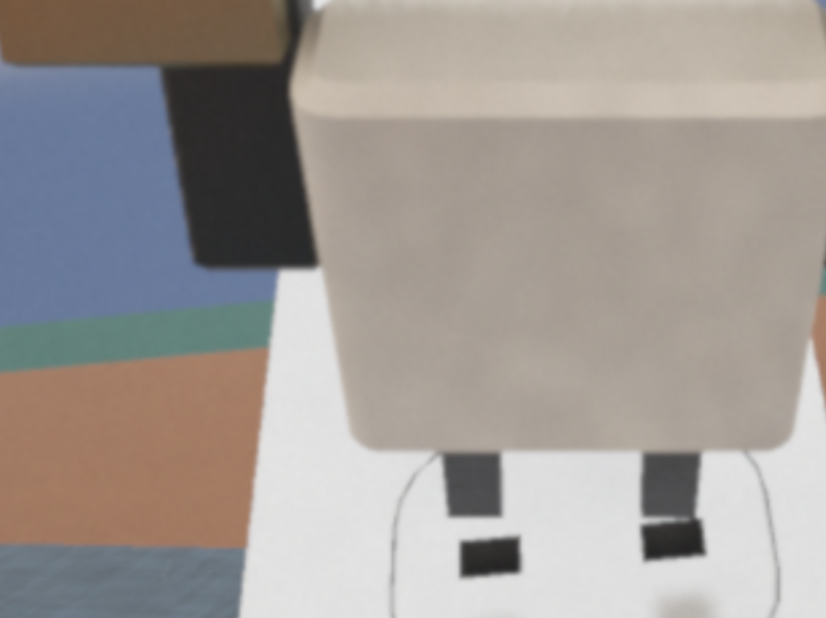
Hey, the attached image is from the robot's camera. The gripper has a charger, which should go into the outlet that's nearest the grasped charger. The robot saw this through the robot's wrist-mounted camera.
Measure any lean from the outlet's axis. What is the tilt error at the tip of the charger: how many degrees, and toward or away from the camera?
3° toward the camera
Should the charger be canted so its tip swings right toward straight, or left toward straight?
Right
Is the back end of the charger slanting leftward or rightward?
It slants rightward.
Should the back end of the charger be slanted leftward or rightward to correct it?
It should be slanted leftward.
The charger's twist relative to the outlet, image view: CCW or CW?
CW
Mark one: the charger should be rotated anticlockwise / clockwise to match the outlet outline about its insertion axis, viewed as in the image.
anticlockwise
